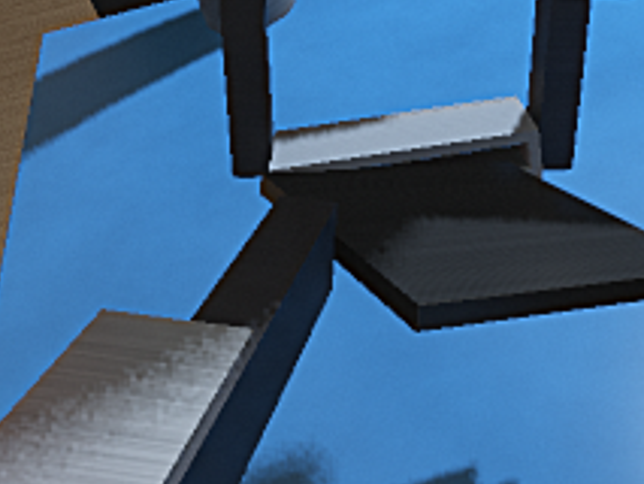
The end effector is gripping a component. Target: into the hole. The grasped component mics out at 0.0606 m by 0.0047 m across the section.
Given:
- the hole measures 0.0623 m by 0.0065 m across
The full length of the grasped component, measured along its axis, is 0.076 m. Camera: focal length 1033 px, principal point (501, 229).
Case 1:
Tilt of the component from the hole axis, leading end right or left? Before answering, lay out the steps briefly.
Leading end at (390, 176)
50 mm back along its center line: (501, 246)
If it were straight, that would be at (406, 266)
The difference has a component of 97.5 px right
At about 5.4 px/mm, that's 97.5 / 5.4 = 18.1 mm
Its back end leans asin(18.1 / 50) = 21° that way, so its leading end points left
Final answer: left
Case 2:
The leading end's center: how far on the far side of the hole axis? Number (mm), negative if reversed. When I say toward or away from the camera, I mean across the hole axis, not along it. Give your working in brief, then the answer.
Leading end at (390, 176), hole at (409, 174)
Gap along the axis ≈ 29.0 mm
Pushed straight in, it lands at (384, 139)
Its miss has a component of 39.4 px closer to the camera
Scale that way ≈ 3.74 px/mm
Offset = 39.4 / 3.74 = 10.5 mm
Final answer: -10.5
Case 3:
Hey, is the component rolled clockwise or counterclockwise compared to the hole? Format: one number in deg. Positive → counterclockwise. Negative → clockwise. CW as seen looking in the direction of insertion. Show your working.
Across its leading end, its midline runs from (390, 186) to (391, 166)
Matched to the hole, that would run from (392, 186) to (389, 167)
So it's rolled about 13° clockwise
Final answer: -13
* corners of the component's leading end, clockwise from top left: (260, 172), (506, 161), (504, 180), (260, 194)
